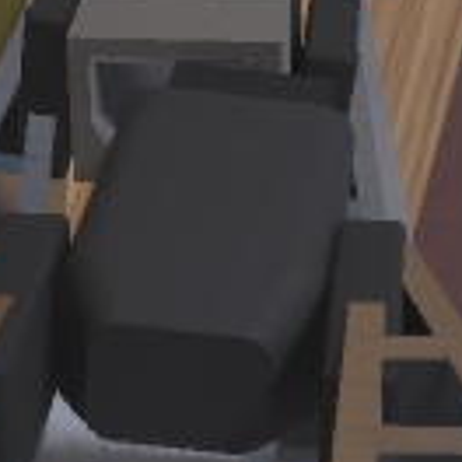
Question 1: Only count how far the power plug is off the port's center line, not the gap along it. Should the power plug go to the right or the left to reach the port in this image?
The left
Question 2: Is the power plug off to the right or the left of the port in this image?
The right
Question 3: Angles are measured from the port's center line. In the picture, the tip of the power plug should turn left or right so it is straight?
left
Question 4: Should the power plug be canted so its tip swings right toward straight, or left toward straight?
Left
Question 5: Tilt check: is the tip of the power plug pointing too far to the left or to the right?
right
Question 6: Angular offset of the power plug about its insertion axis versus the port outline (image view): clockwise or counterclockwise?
clockwise
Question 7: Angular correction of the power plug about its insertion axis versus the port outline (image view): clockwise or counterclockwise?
counterclockwise
